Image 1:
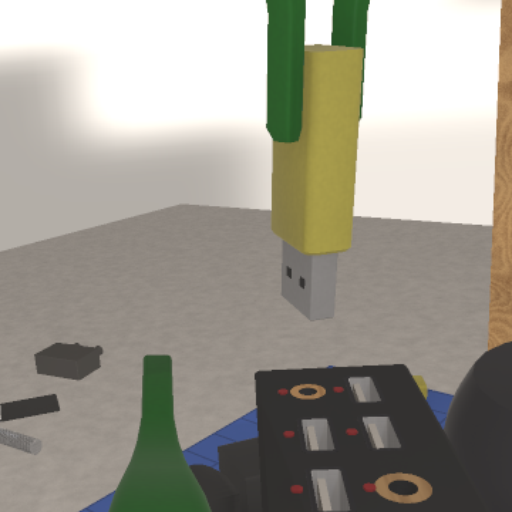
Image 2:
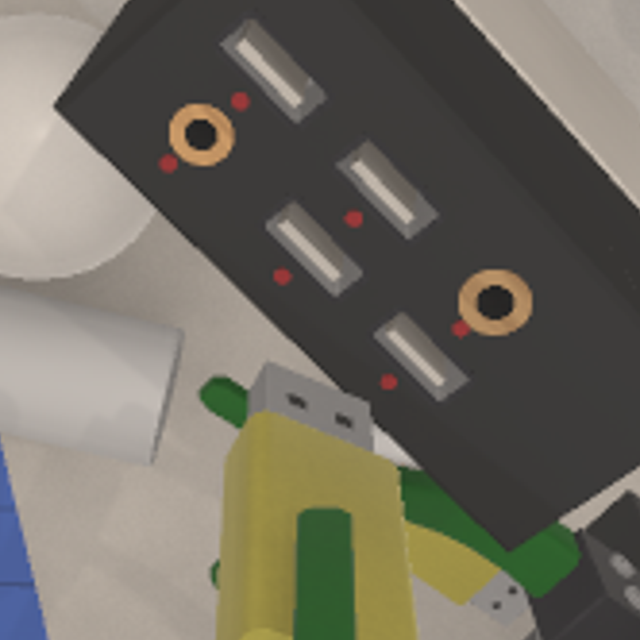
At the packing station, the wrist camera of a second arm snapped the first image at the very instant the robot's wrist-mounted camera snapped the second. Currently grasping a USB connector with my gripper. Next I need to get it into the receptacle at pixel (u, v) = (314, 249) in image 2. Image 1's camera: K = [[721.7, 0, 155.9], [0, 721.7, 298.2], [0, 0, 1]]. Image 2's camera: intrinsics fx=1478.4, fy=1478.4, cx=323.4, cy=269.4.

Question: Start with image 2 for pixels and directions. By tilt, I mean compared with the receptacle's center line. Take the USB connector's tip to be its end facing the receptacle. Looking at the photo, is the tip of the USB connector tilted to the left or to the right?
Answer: To the left.
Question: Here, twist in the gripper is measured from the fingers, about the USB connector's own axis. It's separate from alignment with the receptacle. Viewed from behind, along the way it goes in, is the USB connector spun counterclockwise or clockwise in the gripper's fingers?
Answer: clockwise
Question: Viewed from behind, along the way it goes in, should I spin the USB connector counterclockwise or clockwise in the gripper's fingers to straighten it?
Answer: counterclockwise
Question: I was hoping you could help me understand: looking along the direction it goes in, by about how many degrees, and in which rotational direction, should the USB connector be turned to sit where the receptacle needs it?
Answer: 20° clockwise
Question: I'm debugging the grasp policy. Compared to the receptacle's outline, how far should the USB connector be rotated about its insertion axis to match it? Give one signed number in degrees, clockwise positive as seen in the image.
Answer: 20°
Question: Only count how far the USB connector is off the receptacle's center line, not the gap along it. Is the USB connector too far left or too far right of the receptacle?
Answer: right
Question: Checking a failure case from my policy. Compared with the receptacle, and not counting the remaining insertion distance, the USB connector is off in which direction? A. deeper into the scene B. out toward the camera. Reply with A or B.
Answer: A
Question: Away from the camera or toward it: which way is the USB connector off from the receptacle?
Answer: away
